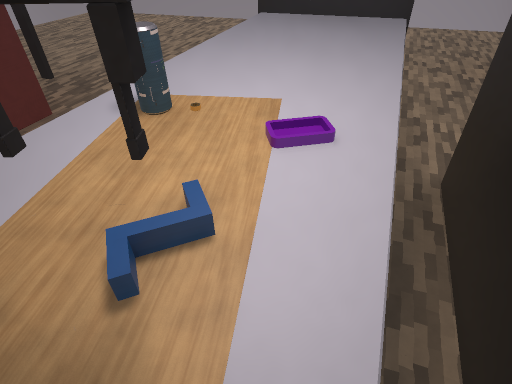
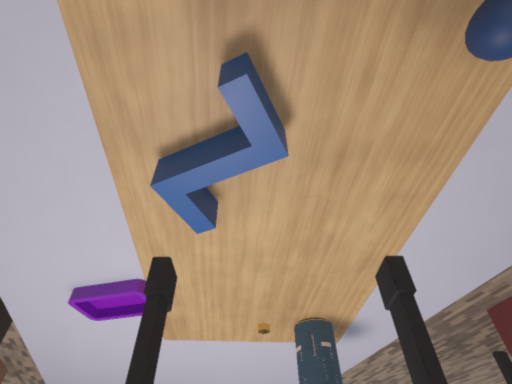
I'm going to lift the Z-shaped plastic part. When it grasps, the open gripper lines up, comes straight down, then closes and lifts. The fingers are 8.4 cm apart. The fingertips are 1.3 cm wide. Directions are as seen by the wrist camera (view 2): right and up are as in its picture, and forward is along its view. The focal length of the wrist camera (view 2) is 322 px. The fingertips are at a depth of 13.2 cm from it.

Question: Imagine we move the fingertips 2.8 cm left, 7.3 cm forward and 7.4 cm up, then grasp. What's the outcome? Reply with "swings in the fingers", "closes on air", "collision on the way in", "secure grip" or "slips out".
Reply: secure grip
